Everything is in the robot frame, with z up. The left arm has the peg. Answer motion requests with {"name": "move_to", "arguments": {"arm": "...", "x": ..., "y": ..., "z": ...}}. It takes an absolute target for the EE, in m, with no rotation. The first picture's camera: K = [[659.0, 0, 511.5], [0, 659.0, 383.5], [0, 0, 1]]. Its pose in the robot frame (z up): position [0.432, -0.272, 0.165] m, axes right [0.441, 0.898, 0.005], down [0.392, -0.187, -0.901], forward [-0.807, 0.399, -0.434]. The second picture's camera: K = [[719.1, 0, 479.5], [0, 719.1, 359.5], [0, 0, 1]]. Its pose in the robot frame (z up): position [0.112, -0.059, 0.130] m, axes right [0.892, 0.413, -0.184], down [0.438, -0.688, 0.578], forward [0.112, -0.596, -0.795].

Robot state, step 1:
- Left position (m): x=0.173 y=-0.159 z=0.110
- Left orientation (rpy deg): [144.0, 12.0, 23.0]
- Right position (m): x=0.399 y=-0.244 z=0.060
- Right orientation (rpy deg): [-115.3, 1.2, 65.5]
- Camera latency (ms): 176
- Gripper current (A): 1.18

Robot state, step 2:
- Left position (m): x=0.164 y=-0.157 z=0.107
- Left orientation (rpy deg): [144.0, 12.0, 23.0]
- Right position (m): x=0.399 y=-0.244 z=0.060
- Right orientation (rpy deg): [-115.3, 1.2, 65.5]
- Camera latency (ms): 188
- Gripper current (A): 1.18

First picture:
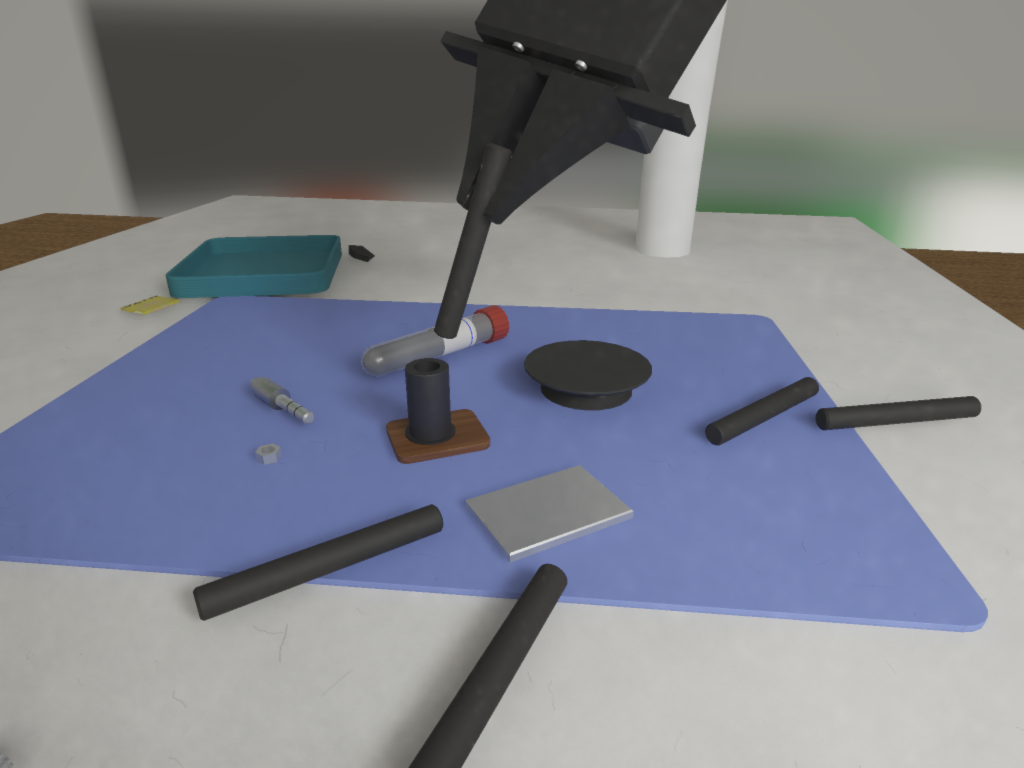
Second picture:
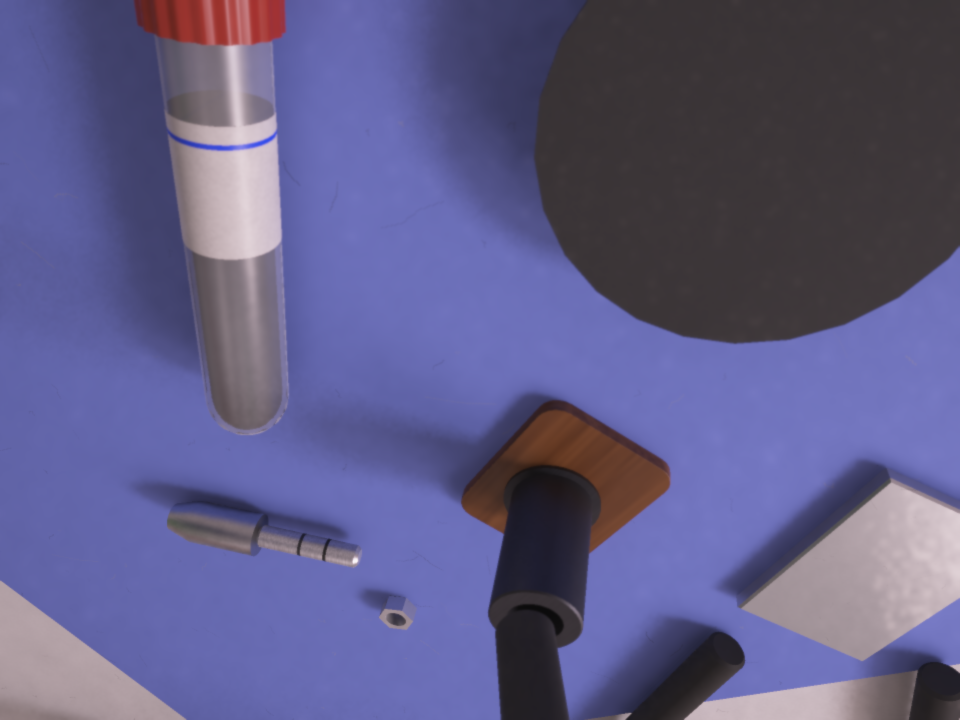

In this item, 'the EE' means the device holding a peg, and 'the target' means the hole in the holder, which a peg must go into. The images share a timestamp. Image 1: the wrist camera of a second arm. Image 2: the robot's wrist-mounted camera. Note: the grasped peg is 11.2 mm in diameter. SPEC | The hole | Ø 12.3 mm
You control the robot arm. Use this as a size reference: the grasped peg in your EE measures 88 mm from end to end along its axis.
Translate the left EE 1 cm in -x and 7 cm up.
{"name": "move_to", "arguments": {"arm": "left", "x": 0.154, "y": -0.157, "z": 0.177}}

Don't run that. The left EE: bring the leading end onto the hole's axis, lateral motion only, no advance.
{"name": "move_to", "arguments": {"arm": "left", "x": 0.171, "y": -0.169, "z": 0.107}}

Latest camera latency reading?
188 ms
